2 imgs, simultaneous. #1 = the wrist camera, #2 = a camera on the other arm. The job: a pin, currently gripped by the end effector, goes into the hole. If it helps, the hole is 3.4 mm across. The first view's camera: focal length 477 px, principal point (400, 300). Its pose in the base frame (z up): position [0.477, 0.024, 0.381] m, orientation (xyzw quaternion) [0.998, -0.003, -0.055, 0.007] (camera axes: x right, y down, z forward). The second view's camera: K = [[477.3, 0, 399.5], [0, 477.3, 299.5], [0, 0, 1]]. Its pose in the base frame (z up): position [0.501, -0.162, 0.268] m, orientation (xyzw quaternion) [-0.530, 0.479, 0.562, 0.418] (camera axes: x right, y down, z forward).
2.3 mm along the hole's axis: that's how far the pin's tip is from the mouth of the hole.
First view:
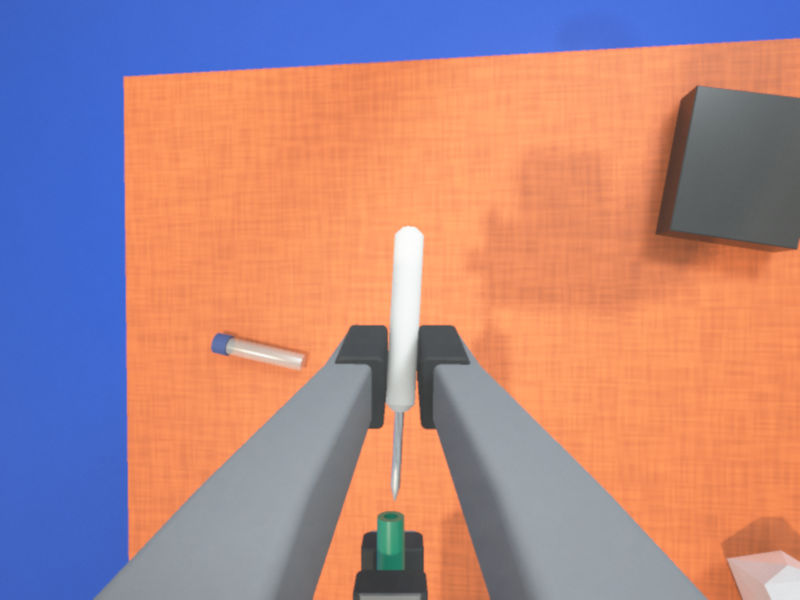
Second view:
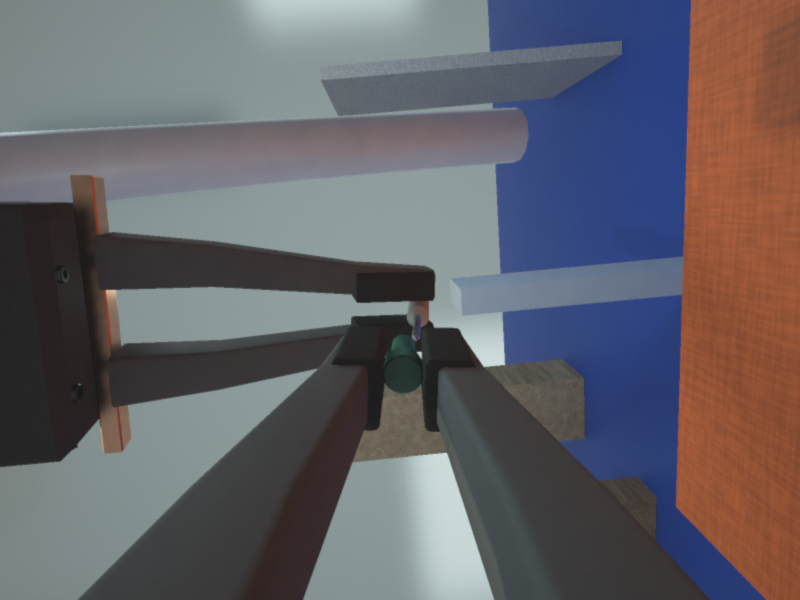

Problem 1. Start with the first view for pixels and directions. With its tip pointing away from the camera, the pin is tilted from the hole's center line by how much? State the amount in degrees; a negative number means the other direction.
-3
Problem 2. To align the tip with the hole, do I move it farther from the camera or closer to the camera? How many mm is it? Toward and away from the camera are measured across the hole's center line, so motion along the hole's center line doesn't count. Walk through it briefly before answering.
The first view: tip at (394, 501), hole at (390, 516)
The second view: tip at (416, 340), hole at (403, 345)
Let g be the gap along the axis, d the offset away from the first view's camera, and s the offset to the right in the first view
s ≈ 1.0 mm
In the first view it looks 3.5 mm out along the axis: 0.93 g + 0.38 d = 3.5
In the second view it looks 3.6 mm across the axis (right is positive): 1.0 d + 0.02 s = 3.6
Solving: g = 2.3 mm, d = 3.6 mm
Answer: closer, 3.6 mm
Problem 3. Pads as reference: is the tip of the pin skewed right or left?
left
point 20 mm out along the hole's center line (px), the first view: (390, 433)
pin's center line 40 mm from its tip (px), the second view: (418, 304)
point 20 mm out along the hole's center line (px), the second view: (403, 327)
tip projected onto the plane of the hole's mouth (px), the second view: (416, 342)
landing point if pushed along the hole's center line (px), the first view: (394, 510)
